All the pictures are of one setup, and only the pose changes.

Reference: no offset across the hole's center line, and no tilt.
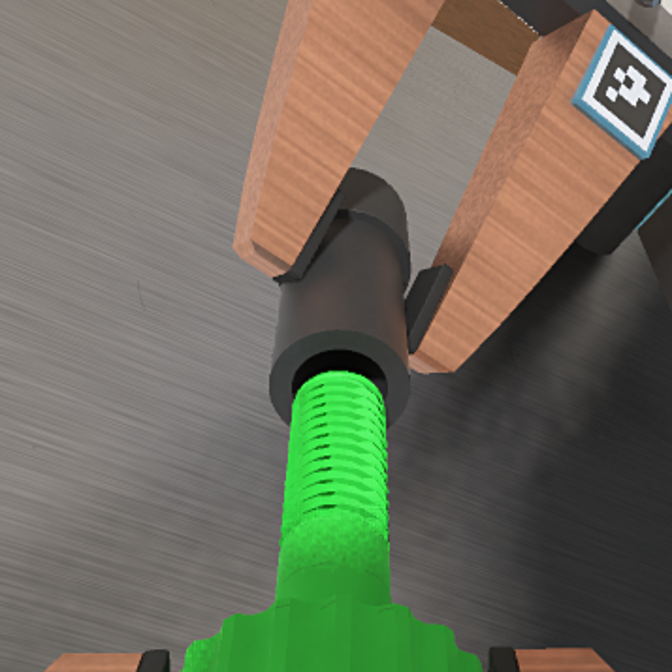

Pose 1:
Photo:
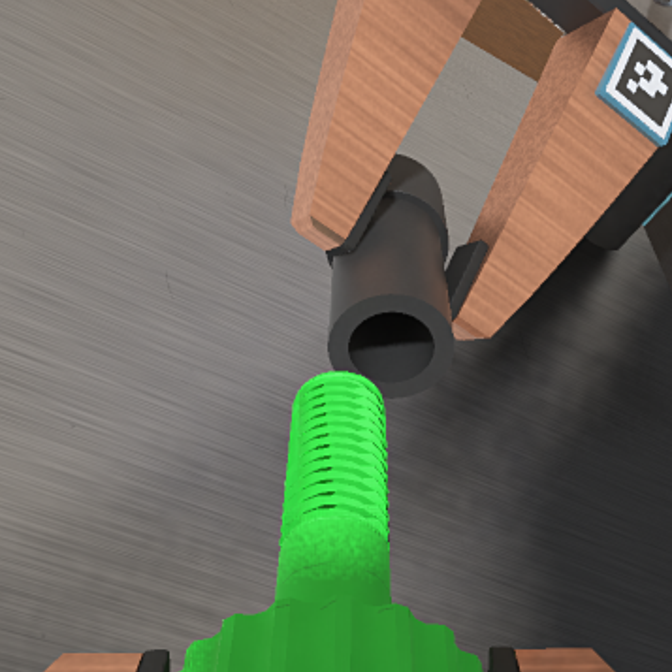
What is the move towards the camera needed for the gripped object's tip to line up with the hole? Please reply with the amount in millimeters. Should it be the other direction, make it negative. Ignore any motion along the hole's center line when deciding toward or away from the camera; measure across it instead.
-3.6
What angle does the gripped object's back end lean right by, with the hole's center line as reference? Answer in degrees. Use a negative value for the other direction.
0
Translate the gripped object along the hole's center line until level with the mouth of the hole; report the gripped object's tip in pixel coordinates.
(342, 327)
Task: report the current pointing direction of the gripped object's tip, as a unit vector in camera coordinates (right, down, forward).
[-0.03, -0.50, 0.87]

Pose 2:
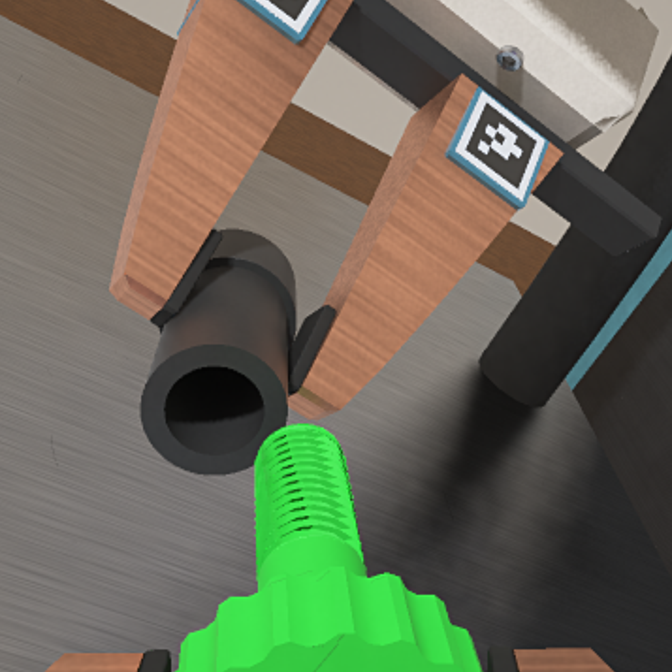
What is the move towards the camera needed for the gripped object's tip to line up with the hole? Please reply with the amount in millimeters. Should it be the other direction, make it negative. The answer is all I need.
6.7
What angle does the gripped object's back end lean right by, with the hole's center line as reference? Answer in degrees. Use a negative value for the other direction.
2
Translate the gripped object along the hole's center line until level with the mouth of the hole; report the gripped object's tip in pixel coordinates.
(300, 460)
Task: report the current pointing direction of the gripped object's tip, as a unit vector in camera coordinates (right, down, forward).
[-0.14, -0.31, 0.94]

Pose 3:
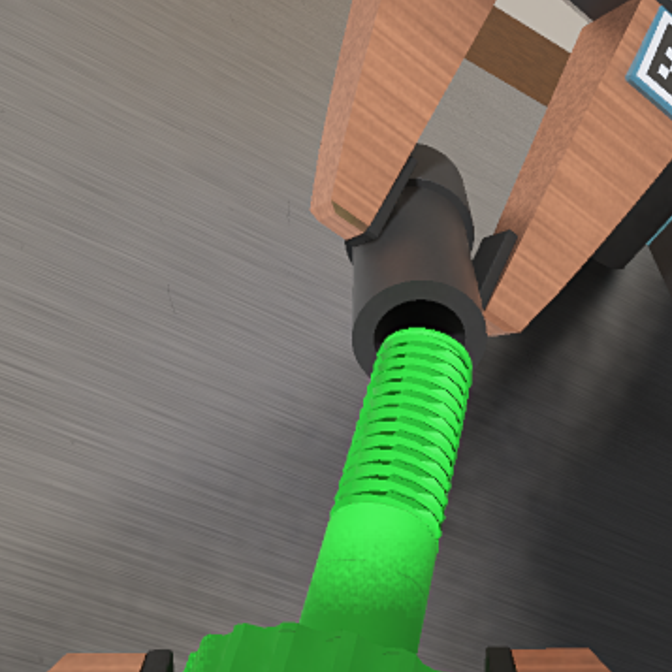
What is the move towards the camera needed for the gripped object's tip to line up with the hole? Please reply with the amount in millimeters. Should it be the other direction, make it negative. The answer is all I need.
-5.6
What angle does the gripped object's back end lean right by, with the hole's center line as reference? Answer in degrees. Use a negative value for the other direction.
-15
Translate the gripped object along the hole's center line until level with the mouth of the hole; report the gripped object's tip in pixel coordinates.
(420, 303)
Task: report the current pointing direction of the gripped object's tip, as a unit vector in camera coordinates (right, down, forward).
[0.21, -0.66, 0.73]

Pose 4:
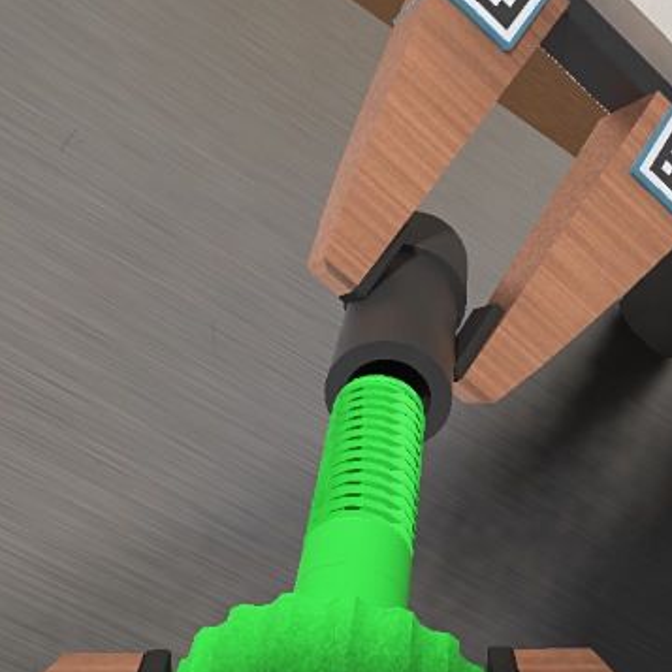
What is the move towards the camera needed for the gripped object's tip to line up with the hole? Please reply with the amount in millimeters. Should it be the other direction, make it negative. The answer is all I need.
-7.2
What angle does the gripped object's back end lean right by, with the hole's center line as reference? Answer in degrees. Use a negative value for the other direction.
1
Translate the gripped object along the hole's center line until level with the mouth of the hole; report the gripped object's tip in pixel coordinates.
(389, 354)
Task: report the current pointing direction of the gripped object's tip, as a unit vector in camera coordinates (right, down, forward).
[0.08, -0.48, 0.87]

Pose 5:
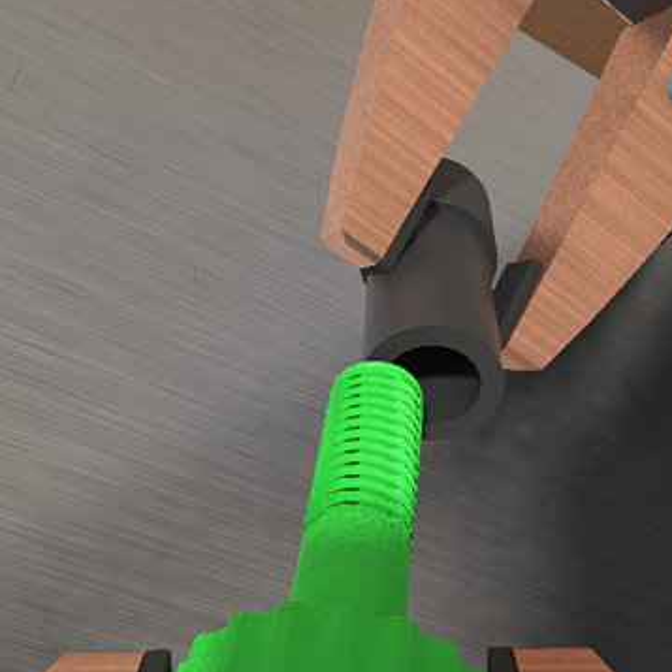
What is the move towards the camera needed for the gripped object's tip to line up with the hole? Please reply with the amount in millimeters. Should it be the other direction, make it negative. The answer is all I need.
0.4
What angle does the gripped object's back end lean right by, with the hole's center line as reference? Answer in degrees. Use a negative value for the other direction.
-4
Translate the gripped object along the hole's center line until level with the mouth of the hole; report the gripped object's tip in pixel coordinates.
(378, 387)
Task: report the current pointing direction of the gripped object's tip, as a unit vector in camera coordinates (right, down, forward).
[0.08, -0.54, 0.84]

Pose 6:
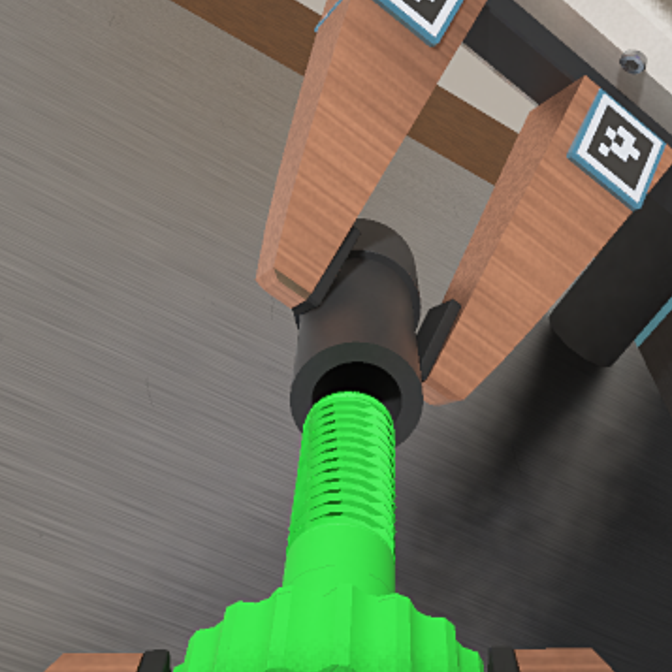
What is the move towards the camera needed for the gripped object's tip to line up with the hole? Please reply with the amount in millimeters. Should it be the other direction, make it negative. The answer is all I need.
-1.6
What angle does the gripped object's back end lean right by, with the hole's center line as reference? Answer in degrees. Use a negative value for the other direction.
-2
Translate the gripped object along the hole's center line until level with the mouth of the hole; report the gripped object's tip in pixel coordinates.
(350, 392)
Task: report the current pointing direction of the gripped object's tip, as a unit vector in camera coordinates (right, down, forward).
[0.00, -0.42, 0.91]

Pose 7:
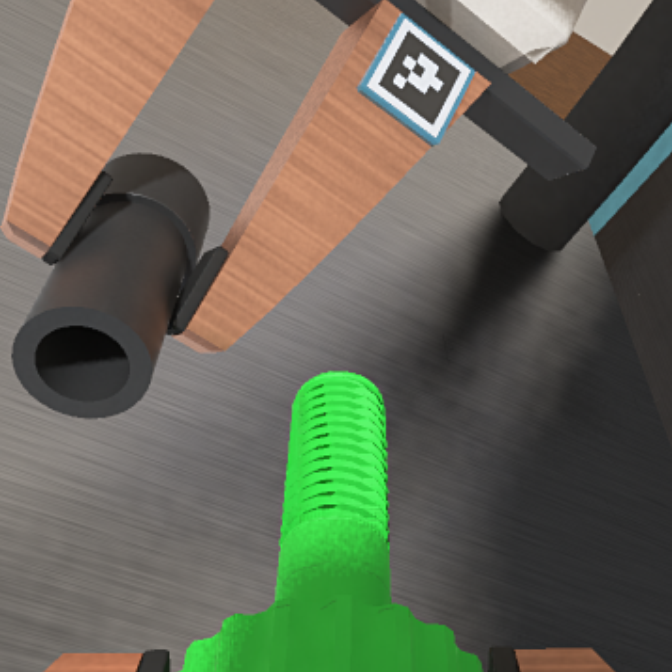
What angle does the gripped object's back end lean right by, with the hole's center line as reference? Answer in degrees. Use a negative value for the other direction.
0
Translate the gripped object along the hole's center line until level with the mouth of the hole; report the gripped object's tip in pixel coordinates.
(340, 364)
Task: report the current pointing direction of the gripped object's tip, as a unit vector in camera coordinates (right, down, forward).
[-0.03, -0.50, 0.87]
